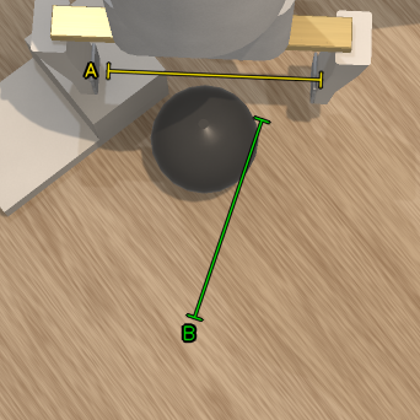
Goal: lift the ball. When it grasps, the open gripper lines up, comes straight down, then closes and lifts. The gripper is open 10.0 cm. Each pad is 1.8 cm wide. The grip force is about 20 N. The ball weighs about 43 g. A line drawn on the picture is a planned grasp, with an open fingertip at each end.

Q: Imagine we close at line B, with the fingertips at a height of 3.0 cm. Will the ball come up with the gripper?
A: No
